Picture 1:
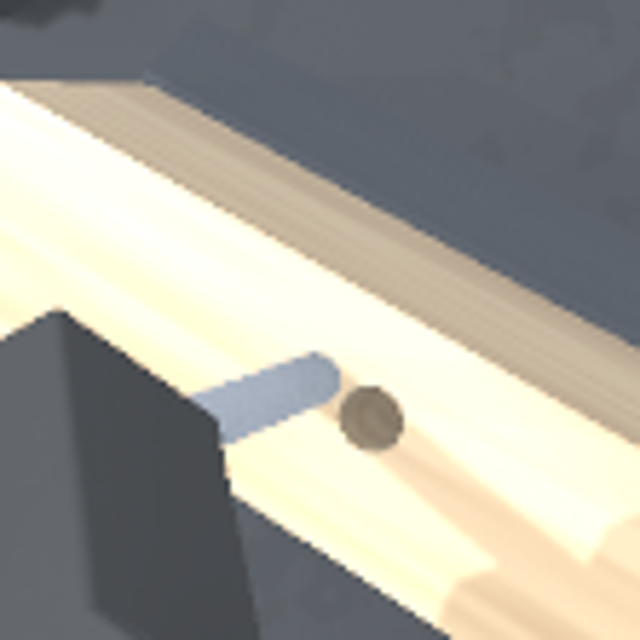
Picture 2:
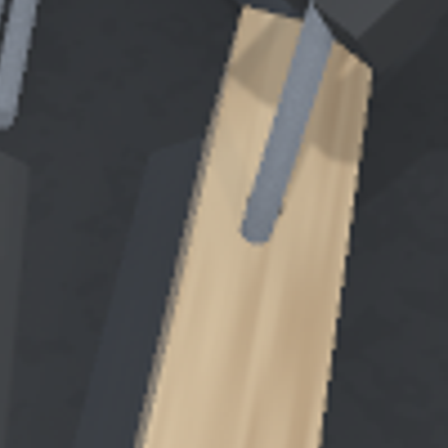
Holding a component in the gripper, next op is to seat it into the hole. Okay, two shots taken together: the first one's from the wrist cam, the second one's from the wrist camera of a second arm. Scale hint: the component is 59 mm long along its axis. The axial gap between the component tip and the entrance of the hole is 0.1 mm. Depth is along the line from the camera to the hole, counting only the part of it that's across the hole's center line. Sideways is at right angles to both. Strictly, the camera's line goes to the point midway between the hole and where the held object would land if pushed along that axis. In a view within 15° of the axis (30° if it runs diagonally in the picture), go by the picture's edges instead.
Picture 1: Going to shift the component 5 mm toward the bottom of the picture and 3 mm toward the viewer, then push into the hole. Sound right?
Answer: Yes. It's already straight, so go ahead.
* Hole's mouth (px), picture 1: (370, 419)
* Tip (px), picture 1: (315, 378)
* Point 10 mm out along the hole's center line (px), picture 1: (323, 442)
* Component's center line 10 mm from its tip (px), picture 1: (265, 398)
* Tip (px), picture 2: (255, 232)
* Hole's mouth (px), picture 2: (265, 204)
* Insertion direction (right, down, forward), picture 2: [-0.22, 0.80, 0.56]
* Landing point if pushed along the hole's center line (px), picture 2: (255, 232)
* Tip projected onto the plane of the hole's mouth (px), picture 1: (316, 378)
